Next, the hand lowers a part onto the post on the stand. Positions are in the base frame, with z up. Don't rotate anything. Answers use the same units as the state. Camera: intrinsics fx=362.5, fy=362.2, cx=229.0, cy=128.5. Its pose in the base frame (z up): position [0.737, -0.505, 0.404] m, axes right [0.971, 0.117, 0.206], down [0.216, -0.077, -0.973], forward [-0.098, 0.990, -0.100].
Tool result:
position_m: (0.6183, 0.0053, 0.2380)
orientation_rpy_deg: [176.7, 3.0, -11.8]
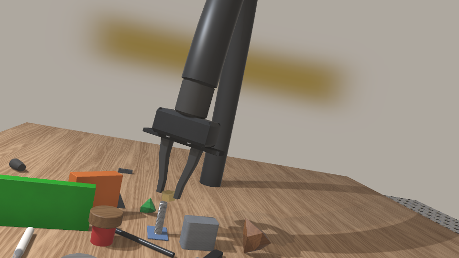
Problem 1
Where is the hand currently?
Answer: (0.6183, 0.0053, 0.2380)
